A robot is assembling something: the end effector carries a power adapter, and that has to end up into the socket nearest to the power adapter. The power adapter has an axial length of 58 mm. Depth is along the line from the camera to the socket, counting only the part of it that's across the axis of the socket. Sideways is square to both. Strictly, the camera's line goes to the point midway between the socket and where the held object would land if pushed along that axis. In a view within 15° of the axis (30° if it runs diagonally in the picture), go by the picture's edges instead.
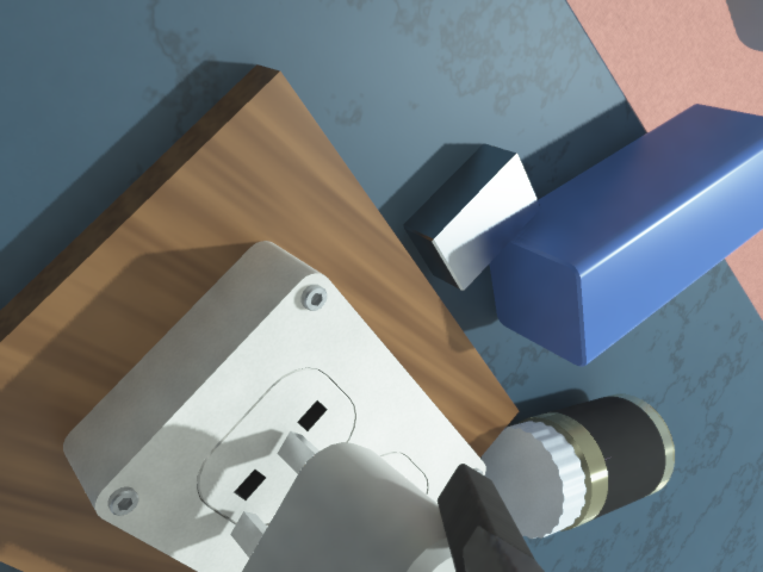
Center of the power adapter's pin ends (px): (265, 483)
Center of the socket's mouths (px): (281, 450)
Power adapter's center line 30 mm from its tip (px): (335, 557)
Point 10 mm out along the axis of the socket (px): (302, 471)
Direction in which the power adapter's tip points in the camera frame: [-0.60, -0.33, 0.72]
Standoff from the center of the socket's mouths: 2.6 mm
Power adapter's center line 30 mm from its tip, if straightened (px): (333, 560)
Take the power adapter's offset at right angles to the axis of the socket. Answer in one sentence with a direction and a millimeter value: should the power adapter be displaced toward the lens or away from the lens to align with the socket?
It should be displaced 1.6 mm toward the lens.
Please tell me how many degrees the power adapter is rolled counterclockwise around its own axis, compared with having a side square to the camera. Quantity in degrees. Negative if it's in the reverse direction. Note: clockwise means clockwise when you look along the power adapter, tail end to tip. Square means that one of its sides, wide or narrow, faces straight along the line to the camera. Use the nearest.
23
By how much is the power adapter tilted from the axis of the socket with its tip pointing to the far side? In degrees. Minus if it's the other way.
0
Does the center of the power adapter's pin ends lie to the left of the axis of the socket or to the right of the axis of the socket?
Left
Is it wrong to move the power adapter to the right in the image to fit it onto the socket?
No
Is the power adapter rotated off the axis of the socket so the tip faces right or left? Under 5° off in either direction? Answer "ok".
ok
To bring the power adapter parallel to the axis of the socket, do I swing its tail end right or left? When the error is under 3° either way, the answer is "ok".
ok
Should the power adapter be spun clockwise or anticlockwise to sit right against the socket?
clockwise
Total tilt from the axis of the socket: 1°
